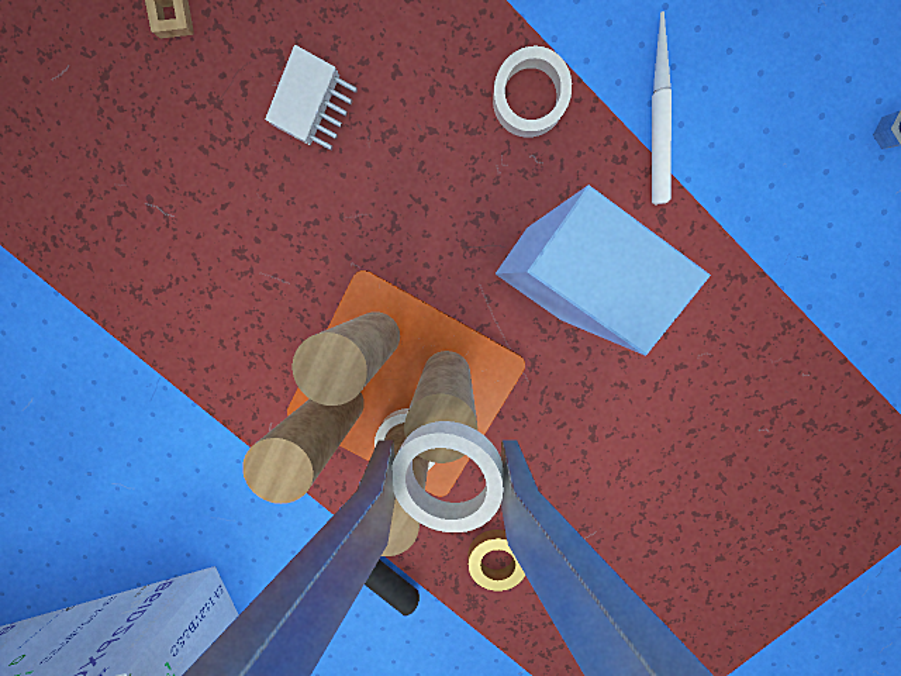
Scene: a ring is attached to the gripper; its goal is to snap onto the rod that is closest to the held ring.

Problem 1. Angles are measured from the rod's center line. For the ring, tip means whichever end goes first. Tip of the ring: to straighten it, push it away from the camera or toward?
Away

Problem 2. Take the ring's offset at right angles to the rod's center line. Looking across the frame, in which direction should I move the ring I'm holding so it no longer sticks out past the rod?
To the left.

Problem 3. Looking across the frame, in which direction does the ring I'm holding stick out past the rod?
To the right.

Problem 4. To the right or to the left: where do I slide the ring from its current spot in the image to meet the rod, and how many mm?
To the left, 4 mm

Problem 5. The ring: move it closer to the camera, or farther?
Closer

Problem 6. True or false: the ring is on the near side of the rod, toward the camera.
False

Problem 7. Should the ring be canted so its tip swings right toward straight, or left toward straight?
Left

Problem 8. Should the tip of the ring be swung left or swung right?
It should be swung left.
